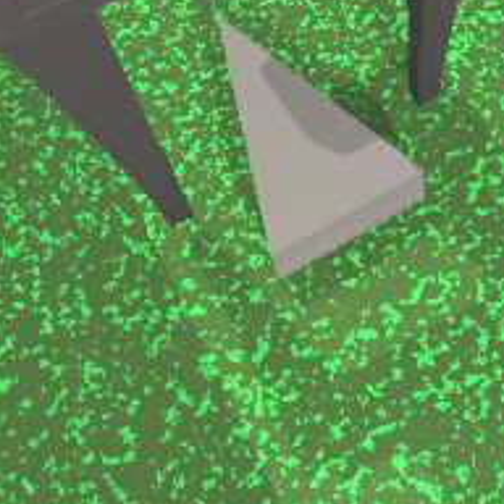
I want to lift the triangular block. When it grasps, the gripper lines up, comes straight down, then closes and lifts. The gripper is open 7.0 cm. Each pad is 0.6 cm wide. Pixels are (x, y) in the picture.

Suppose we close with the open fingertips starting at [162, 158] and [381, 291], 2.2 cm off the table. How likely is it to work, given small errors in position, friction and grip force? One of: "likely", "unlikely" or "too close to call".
unlikely
